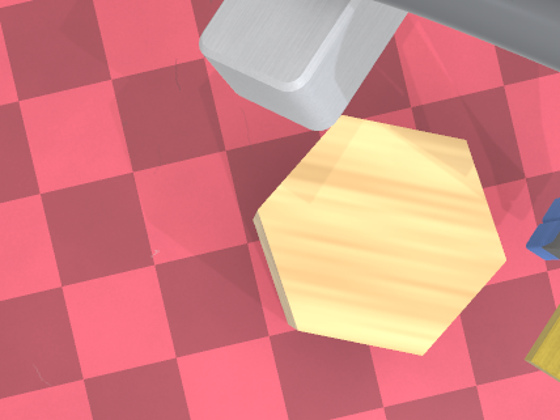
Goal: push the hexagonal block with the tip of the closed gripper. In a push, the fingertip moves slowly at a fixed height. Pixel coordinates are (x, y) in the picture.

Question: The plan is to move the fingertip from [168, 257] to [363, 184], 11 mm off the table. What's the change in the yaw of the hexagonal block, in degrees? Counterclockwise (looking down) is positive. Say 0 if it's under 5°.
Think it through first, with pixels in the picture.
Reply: In the picture, it goes mostly right.
The center of mass is at [370, 238]. Projected to the push's height, it's at [365, 240].
The push's line passes above the center of mass.
Pushing right, above the center of mass, turns it clockwise.
Answer: -46
